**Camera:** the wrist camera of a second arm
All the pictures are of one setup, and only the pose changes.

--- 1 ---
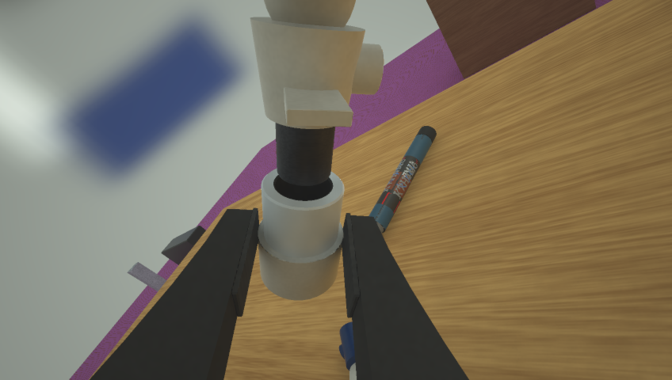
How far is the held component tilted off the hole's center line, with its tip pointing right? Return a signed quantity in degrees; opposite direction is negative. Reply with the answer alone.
1

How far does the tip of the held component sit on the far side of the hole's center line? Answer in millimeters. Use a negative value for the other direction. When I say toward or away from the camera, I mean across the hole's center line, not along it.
0
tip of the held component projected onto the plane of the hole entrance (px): (303, 183)

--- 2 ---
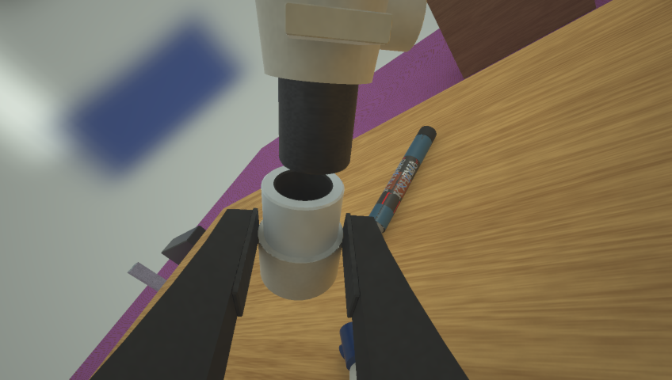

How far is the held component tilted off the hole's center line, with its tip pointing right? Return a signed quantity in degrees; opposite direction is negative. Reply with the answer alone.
1

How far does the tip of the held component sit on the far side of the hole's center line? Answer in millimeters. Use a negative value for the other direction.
-12
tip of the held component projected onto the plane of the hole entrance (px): (310, 216)

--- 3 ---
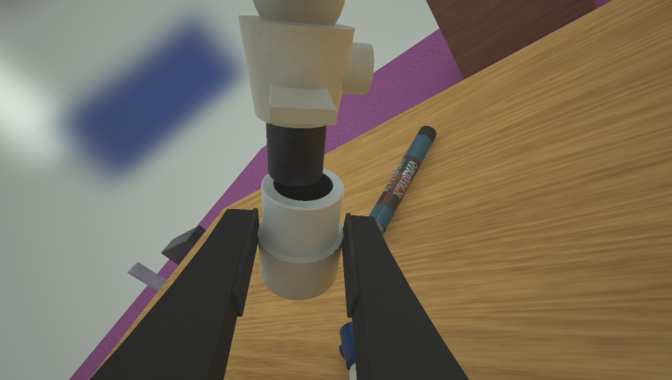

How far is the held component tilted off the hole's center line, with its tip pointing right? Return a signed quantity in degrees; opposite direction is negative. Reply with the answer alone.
0

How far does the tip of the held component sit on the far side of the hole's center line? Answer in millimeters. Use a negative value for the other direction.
-1
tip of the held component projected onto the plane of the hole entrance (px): (295, 184)

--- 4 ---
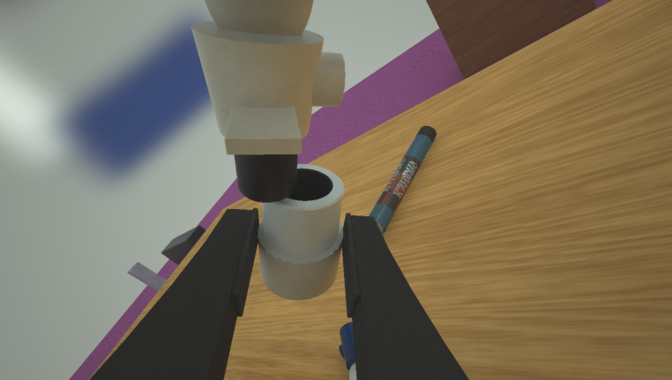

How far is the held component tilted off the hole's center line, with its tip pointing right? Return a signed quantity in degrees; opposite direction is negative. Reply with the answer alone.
0

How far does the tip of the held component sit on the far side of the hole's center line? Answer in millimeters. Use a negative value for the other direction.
-4
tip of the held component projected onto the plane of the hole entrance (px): (268, 192)

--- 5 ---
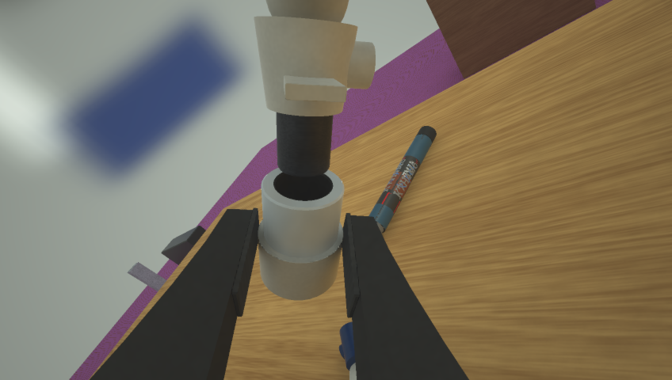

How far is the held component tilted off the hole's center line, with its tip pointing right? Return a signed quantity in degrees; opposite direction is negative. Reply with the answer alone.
1

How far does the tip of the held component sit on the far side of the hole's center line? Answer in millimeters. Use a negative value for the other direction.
2
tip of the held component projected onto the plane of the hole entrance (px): (303, 177)

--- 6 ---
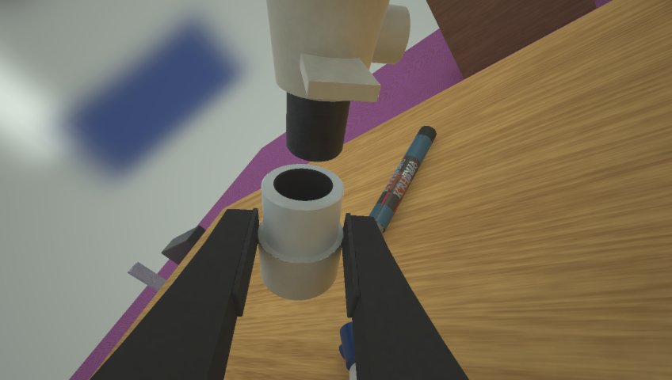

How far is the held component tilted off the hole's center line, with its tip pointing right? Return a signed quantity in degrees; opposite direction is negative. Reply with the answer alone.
-1

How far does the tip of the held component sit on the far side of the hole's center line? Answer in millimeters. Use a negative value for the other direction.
0
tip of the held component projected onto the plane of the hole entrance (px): (312, 183)

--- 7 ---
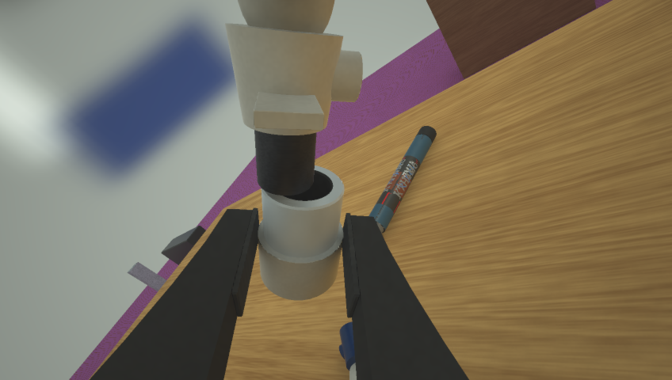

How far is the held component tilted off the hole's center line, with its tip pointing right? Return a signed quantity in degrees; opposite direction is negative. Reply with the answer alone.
0

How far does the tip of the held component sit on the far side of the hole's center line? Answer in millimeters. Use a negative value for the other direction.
-2
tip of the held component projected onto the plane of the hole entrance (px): (285, 188)
